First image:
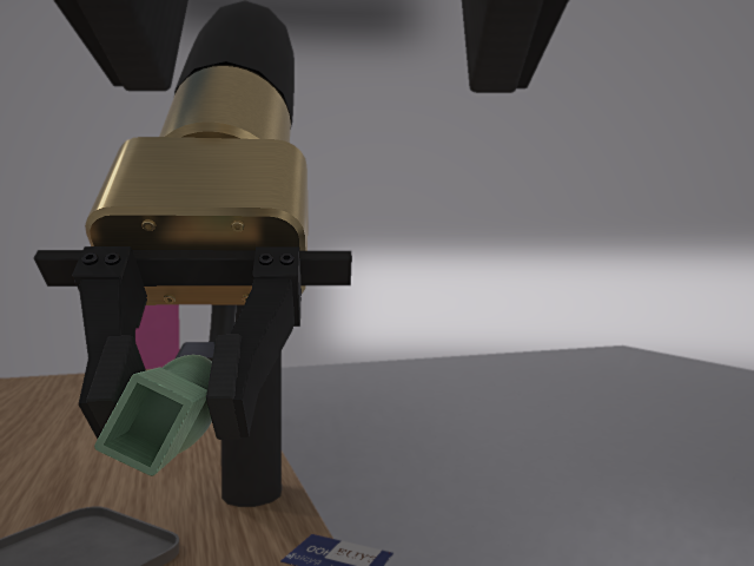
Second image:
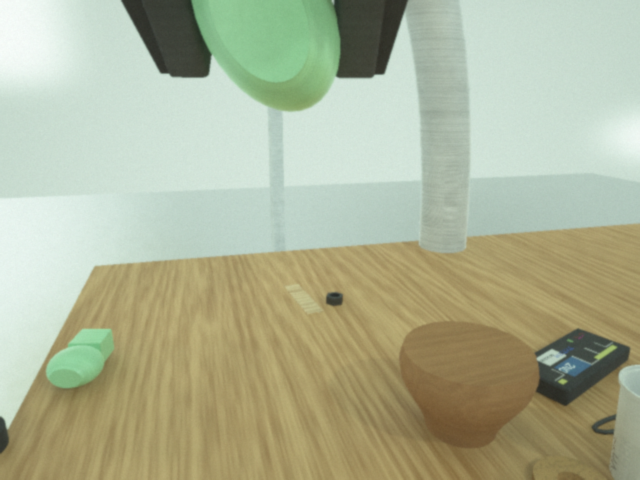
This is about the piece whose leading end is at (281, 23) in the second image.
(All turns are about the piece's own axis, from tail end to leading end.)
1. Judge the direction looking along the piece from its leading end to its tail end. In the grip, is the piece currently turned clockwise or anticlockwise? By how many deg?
27 degrees clockwise

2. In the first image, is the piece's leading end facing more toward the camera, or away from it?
toward

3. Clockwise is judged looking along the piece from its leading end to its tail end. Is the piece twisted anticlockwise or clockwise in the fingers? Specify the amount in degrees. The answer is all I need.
27 degrees clockwise
